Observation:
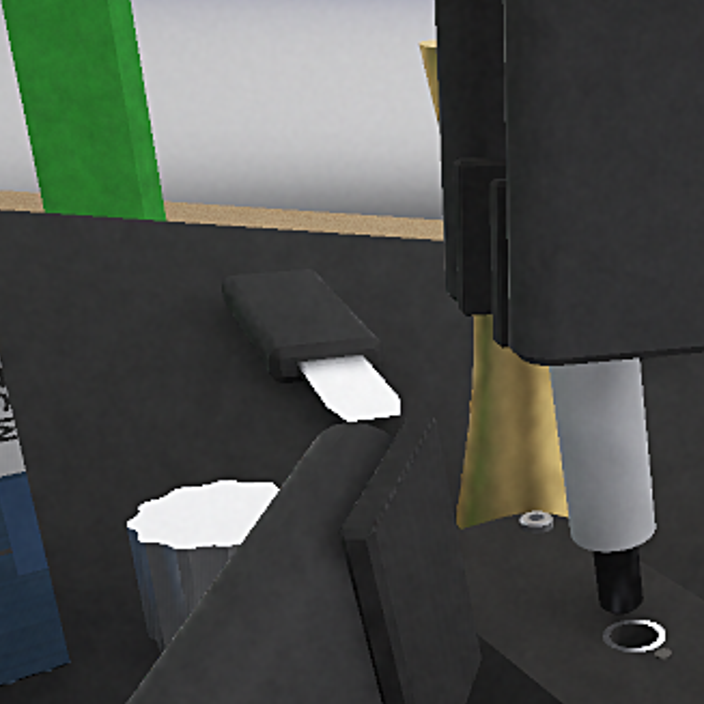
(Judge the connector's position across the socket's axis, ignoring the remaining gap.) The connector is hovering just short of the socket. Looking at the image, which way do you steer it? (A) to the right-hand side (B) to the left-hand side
A
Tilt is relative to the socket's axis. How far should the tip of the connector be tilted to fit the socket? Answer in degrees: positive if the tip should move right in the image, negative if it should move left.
-5°
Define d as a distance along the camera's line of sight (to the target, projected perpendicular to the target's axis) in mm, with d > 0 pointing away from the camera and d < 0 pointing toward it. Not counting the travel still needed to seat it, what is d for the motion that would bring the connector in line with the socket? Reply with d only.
-6
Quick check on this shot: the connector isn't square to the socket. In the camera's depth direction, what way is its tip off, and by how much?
Away from the camera, 4°
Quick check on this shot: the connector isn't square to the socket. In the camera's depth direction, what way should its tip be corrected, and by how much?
Toward the camera, 4°
